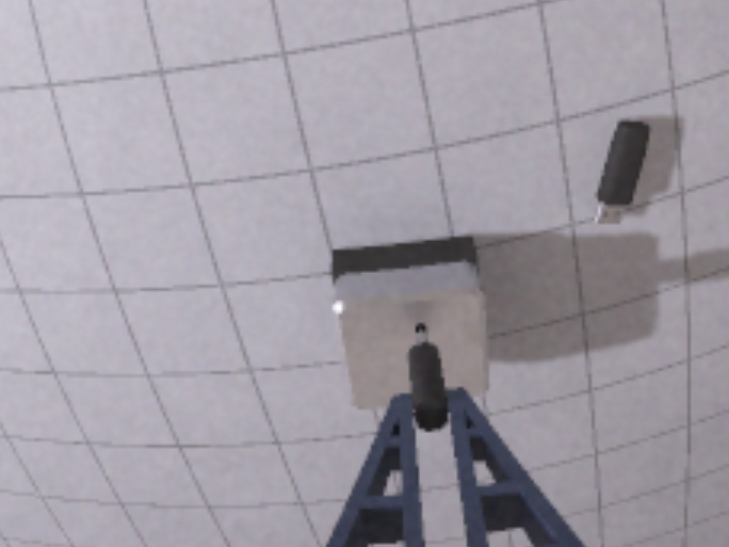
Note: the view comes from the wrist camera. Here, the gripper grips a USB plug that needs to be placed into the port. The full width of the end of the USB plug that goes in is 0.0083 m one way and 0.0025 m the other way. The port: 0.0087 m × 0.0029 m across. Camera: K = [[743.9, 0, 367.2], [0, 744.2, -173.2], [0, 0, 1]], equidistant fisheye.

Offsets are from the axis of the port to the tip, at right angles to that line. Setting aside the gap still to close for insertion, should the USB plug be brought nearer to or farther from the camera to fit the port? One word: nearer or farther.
farther
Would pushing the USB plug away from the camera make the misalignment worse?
No
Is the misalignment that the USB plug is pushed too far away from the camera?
No
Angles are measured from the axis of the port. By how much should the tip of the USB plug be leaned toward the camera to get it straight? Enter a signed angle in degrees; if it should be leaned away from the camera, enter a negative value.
5°
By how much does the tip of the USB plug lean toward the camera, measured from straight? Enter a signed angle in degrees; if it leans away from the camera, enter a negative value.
-5°
